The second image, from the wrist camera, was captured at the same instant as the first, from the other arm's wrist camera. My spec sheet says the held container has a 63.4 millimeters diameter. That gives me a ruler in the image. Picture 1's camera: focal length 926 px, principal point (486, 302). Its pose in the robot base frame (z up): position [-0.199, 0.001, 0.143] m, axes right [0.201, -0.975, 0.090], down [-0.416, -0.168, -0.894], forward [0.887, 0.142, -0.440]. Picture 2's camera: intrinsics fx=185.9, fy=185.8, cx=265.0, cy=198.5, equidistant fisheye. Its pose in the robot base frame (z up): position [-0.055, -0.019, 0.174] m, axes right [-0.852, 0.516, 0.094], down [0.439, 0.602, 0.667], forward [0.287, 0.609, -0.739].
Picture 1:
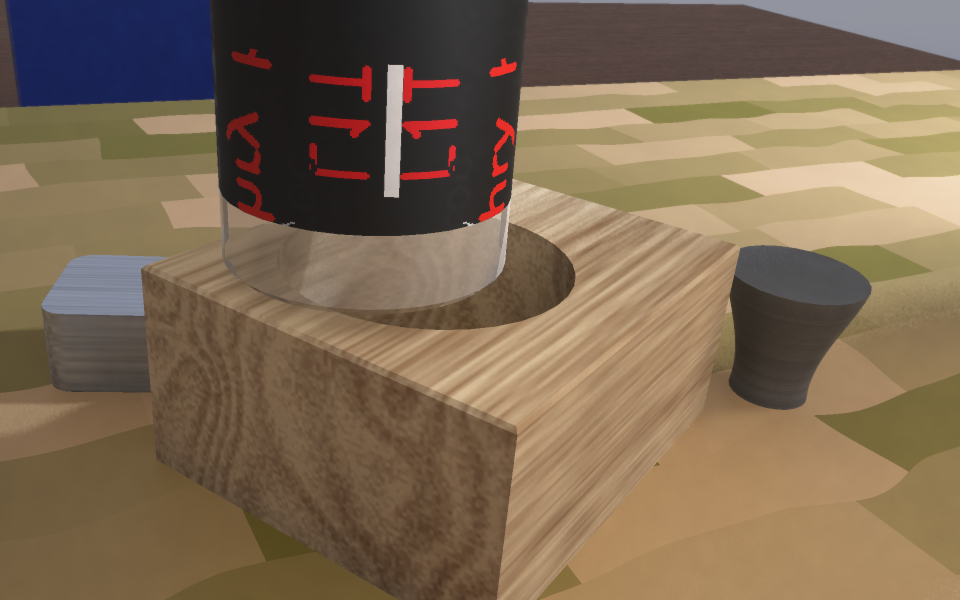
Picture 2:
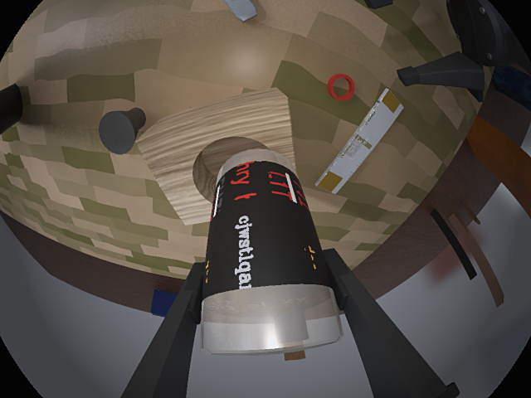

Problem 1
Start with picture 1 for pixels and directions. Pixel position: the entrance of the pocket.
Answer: (428, 259)
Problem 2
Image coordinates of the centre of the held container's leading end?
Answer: (366, 258)
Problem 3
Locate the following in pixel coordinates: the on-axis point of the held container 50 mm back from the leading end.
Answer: (371, 33)
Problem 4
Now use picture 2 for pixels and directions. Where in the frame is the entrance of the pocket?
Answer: (236, 178)
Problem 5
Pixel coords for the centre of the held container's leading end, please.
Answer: (257, 183)
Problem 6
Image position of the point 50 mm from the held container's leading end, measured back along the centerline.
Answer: (261, 235)
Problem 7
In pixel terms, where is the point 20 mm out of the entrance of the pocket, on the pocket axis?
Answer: (235, 194)
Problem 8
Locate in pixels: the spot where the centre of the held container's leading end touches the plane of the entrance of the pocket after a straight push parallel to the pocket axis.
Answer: (257, 180)
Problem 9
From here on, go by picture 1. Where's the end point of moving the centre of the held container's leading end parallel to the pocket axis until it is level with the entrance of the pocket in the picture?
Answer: (365, 270)
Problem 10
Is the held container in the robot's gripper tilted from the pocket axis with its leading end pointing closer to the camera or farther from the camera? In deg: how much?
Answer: closer, 2°
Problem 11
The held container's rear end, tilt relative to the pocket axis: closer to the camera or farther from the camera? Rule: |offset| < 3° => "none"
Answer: none
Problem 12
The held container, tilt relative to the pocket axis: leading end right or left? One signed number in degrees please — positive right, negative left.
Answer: 1
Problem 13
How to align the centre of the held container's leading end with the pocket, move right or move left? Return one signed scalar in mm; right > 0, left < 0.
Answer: 14.4
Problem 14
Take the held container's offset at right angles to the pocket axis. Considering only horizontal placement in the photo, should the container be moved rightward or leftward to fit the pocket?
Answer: It should be moved rightward.
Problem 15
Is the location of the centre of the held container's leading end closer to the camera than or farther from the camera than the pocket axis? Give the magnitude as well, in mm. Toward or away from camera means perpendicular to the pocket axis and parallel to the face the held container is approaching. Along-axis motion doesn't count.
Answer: closer, 8.4 mm
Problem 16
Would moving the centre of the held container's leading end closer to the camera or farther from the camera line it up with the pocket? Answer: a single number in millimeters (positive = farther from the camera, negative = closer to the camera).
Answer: 8.4
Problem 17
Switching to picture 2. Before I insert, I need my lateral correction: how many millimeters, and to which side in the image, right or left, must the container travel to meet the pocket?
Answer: 16.4 mm, left
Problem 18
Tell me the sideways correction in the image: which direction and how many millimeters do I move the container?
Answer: Left, 16.4 mm
